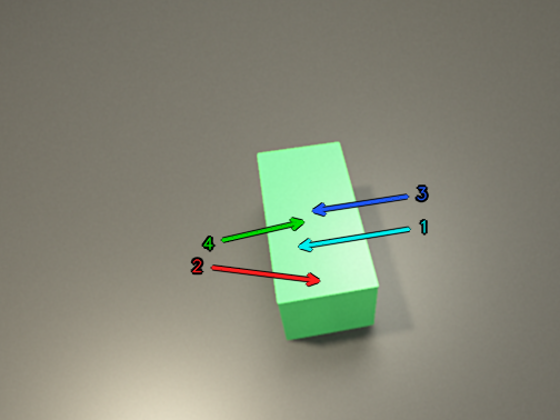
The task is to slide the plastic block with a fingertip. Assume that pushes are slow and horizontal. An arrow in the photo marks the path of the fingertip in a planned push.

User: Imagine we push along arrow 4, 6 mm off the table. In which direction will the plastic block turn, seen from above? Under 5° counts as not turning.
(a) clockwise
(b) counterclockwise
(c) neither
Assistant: a

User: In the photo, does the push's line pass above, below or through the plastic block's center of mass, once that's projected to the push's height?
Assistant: Above it

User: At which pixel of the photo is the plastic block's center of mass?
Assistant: [314, 236]

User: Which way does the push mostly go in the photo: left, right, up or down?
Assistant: right

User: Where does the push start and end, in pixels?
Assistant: From [223, 240] to [301, 222]
